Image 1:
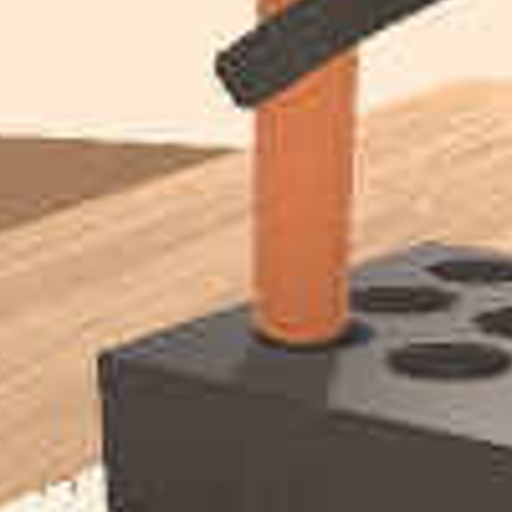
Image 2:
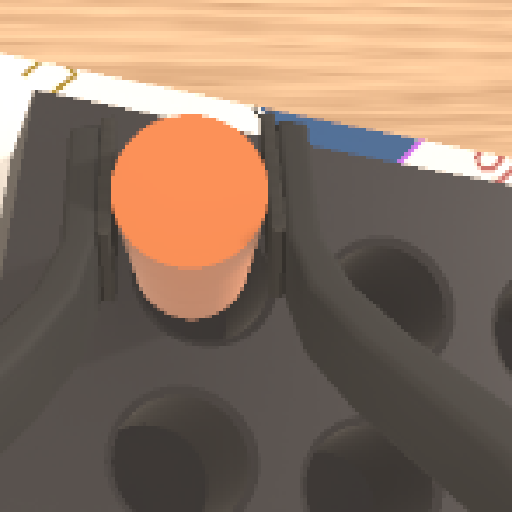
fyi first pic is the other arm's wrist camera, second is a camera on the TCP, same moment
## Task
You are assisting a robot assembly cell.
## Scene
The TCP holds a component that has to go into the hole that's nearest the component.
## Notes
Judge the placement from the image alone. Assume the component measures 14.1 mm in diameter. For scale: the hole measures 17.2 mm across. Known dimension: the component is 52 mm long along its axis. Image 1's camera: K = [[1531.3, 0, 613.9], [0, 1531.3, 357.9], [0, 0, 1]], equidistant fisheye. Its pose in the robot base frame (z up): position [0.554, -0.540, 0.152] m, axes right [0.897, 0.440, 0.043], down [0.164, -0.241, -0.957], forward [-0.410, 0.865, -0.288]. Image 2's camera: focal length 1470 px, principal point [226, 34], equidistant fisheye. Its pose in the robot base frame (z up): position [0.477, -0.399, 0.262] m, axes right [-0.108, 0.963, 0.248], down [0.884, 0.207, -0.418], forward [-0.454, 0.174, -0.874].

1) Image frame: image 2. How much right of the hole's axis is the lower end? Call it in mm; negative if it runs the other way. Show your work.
Lower end at [191, 263], hole at [205, 274]
Gap along the axis ≈ 3.2 mm
Pushed straight in, it lands at [185, 270]
Its miss has a component of 20.1 px left
Scale that way ≈ 7.73 px/mm
Offset = 20.1 / 7.73 = 2.6 mm
=> -2.6

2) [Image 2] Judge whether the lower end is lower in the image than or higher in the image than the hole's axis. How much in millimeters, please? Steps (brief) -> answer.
Lower end at [191, 263], hole at [205, 274]
Gap along the axis ≈ 3.2 mm
Pushed straight in, it lands at [185, 270]
Its miss has a component of 2.5 px up in the image
Scale that way ≈ 7.52 px/mm
Offset = 2.5 / 7.52 = 0.3 mm
=> 0.3 mm higher

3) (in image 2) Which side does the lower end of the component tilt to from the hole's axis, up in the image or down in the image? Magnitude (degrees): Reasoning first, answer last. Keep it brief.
Lower end at [191, 263]
50 mm back along its center line: [189, 194]
If it were straight, that would be at [313, 116]
The difference has a component of 82.1 px down in the image
At about 10.07 px/mm, that's 82.1 / 10.07 = 8.2 mm
Its top leans asin(8.2 / 50) = 9° that way, so its lower end points up in the image
=> 9° up

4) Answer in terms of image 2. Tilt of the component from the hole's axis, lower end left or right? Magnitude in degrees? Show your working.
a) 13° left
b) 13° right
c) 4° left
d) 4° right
Lower end at [191, 263]
50 mm back along its center line: [189, 194]
If it were straight, that would be at [313, 116]
The difference has a component of 118.8 px left
At about 10.52 px/mm, that's 118.8 / 10.52 = 11.3 mm
Its top leans asin(11.3 / 50) = 13° that way, so its lower end points right
=> b
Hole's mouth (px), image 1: [311, 334]
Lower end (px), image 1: [300, 317]
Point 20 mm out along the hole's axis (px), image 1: [310, 202]
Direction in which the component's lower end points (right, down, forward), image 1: [-0.12, 0.84, 0.53]
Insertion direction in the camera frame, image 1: [-0.04, 0.96, 0.29]
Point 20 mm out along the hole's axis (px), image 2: [247, 227]
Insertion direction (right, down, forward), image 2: [-0.25, 0.42, 0.87]
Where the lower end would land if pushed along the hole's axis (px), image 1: [301, 338]
